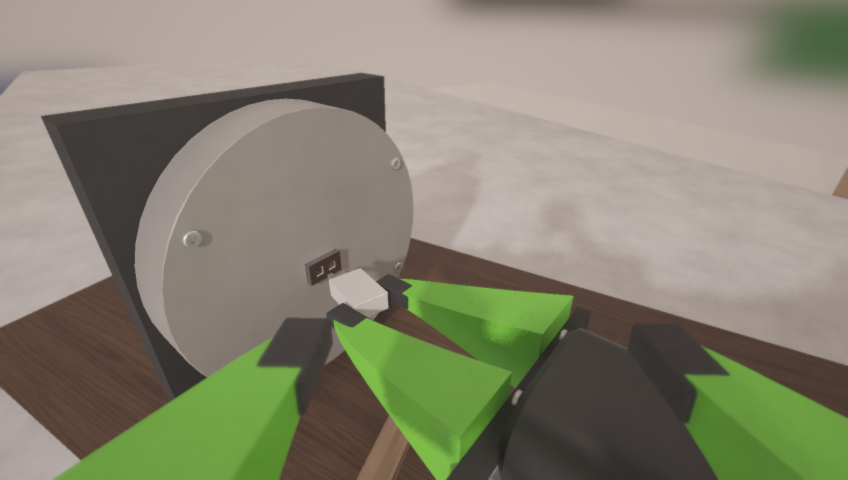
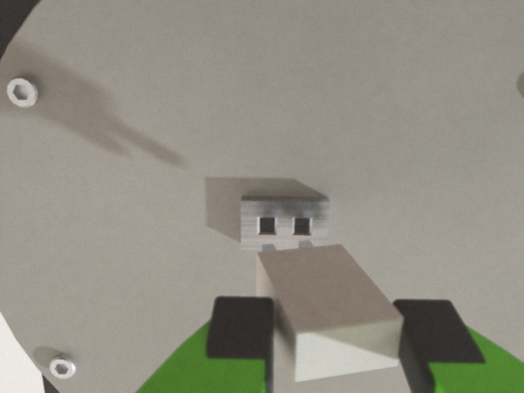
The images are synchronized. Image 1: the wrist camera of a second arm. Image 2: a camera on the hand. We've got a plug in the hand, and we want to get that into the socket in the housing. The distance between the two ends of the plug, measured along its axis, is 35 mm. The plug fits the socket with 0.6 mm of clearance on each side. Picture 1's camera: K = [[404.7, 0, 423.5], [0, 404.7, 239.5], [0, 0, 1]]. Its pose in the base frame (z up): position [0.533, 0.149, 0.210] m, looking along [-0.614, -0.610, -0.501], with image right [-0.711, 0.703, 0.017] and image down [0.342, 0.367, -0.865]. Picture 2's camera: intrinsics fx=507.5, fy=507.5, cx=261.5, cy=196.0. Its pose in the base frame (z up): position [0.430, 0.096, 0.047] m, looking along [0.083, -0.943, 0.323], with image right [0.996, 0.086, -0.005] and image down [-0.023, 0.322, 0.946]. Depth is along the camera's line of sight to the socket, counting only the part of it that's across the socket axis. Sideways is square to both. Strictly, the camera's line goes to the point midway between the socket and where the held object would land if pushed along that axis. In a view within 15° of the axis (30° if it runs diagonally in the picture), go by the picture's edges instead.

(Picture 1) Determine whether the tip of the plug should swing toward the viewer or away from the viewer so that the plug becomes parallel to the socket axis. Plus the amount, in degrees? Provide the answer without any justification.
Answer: 11 degrees toward
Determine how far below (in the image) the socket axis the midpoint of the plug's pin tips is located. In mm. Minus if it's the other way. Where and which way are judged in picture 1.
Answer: -0.7
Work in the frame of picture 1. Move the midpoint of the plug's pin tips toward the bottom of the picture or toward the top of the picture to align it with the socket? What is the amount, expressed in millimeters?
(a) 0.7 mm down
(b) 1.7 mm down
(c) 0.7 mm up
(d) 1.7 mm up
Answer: a
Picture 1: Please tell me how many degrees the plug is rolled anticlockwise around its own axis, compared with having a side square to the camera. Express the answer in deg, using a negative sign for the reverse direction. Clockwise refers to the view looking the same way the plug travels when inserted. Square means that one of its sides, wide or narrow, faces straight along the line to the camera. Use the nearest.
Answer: -30
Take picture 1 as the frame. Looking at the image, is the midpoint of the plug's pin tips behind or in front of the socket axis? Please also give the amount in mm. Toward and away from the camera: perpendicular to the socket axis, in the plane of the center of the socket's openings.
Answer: 0.9 mm in front
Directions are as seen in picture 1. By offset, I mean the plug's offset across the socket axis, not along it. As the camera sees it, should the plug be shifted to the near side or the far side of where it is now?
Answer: the far side
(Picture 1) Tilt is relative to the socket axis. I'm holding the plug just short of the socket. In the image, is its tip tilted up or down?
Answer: Up
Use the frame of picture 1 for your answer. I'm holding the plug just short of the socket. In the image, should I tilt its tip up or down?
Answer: Down
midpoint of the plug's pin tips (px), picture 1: (337, 273)
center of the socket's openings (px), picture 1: (326, 268)
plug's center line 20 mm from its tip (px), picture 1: (356, 291)
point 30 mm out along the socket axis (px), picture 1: (366, 290)
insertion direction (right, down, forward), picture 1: [-0.78, -0.33, 0.54]
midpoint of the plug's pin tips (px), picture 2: (285, 247)
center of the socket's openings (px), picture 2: (284, 226)
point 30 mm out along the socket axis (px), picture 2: (288, 291)
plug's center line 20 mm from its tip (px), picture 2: (316, 297)
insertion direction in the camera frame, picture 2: [0.02, -0.32, 0.95]
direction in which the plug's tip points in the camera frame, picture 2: [-0.23, -0.35, 0.91]
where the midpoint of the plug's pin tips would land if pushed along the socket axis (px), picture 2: (284, 230)
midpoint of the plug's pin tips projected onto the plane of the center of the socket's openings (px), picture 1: (325, 266)
